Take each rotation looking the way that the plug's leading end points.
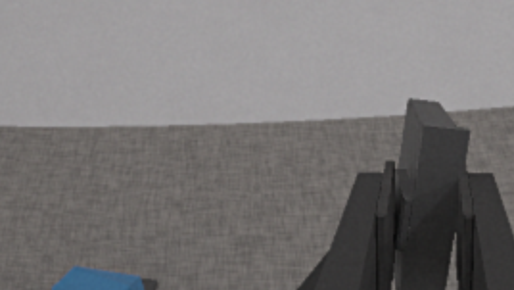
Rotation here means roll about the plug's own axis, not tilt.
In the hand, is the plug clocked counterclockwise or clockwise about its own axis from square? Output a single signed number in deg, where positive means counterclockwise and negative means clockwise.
-8
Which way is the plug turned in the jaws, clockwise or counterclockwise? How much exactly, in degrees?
Clockwise, 8 degrees
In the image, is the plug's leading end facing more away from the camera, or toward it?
Away
